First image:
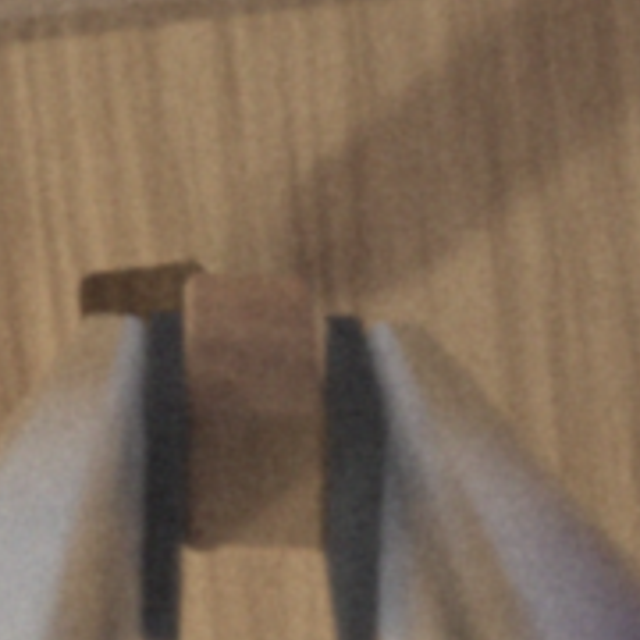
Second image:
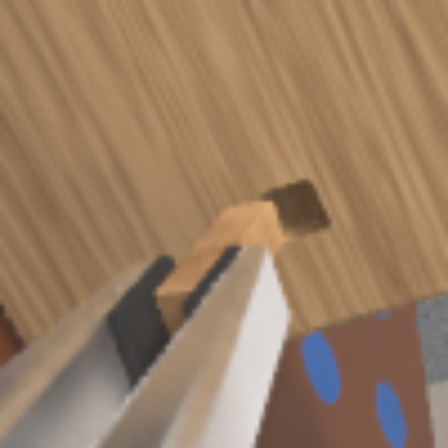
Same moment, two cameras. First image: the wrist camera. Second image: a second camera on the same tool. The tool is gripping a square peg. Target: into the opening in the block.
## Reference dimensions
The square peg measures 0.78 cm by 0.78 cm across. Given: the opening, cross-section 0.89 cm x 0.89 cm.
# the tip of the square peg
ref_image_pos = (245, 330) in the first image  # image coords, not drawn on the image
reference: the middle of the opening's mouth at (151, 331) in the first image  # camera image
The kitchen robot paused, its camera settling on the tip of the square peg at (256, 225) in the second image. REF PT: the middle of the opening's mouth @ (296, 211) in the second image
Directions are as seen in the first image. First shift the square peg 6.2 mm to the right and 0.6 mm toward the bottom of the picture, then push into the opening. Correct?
No. That move goes the wrong way. Twist the square peg 8° anticlockwise, as seen from its back end. Move the square peg 6.2 mm to the left and 0.6 mm toward the bottom of the picture. Then guide it straight in.
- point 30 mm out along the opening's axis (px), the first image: (144, 466)
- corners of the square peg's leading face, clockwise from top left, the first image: (194, 277), (300, 280), (297, 383), (192, 380)
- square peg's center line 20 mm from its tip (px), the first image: (251, 416)
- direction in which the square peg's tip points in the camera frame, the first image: [0.02, -0.13, 0.99]
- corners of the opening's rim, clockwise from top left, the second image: (258, 194), (310, 178), (333, 227), (282, 243)
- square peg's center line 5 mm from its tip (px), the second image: (247, 236)
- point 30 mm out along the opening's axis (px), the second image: (241, 288)
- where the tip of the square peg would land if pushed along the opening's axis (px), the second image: (259, 220)
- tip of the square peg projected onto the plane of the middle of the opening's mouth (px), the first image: (245, 323)
